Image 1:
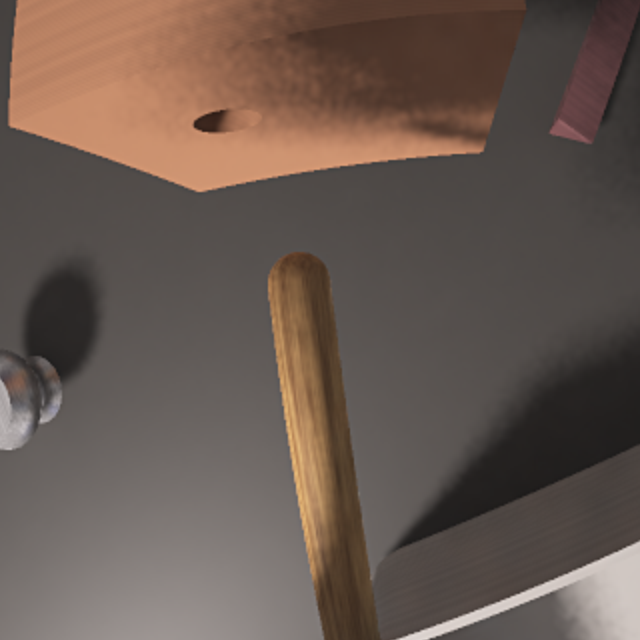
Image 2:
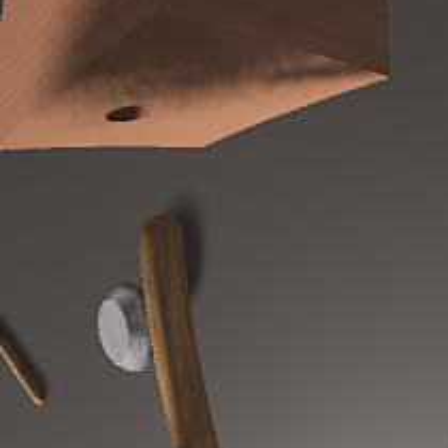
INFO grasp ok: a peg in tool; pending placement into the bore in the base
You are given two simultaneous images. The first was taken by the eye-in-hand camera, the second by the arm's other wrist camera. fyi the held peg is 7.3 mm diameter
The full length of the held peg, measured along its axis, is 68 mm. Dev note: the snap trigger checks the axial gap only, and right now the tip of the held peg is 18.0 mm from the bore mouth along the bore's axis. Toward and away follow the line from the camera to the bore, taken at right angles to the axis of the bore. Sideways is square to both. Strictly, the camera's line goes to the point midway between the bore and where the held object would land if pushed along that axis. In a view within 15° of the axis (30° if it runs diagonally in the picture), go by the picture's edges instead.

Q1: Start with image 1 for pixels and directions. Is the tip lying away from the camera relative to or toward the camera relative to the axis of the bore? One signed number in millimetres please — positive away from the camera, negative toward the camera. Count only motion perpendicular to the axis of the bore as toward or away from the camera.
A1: -1.9

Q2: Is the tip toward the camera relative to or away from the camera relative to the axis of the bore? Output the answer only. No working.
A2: toward

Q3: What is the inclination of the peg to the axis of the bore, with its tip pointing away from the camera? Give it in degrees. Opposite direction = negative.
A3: +5

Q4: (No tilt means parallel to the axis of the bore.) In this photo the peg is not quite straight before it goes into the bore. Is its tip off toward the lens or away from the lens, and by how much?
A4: Away from the lens, 5°

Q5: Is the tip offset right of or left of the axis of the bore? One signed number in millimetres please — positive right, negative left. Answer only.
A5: +6.8

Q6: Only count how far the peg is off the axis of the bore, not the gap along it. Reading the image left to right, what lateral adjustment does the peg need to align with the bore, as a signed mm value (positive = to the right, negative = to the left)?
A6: -6.8 mm

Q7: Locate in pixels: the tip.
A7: (295, 253)

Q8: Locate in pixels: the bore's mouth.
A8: (227, 121)

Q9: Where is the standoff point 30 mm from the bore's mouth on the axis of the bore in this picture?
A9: (250, 360)

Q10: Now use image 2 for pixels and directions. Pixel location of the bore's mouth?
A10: (129, 113)

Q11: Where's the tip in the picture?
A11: (159, 214)

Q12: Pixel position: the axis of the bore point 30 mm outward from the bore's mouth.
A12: (146, 300)

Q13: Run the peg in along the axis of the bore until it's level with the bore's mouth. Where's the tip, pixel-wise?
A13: (153, 99)

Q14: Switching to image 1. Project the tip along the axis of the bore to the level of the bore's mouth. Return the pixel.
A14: (283, 110)
